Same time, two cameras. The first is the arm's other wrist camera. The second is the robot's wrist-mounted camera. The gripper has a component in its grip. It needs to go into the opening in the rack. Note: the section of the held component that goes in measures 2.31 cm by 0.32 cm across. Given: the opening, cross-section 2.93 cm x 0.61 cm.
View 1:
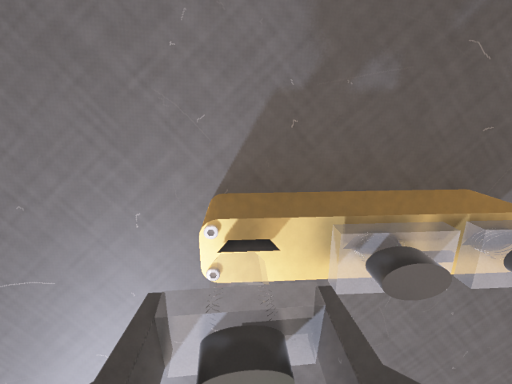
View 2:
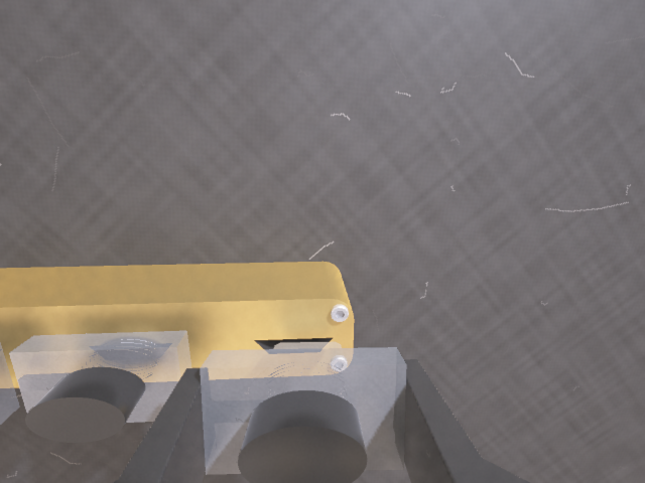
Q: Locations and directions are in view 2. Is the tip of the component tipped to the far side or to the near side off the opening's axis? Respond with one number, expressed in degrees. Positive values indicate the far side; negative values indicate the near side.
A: +9
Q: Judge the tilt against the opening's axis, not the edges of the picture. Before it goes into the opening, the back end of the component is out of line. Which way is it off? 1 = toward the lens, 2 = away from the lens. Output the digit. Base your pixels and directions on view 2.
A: 1
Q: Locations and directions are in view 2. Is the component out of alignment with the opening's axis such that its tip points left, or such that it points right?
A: right
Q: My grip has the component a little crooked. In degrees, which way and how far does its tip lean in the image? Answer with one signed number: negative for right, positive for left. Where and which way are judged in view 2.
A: -2°
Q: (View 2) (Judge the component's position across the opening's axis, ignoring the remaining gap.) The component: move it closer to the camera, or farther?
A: Farther
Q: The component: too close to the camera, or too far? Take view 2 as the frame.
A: Too close
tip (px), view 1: (237, 255)
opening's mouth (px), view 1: (249, 245)
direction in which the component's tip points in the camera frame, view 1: [-0.10, -0.43, 0.90]
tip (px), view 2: (308, 345)
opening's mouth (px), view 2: (294, 346)
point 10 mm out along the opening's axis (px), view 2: (293, 363)
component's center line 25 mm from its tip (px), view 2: (306, 383)
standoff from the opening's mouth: 4 mm
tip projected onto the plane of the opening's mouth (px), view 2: (307, 339)
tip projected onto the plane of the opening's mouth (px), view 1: (237, 250)
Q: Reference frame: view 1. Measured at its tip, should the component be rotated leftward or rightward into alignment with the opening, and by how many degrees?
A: Rightward, 2°
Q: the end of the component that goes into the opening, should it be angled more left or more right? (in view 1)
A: right
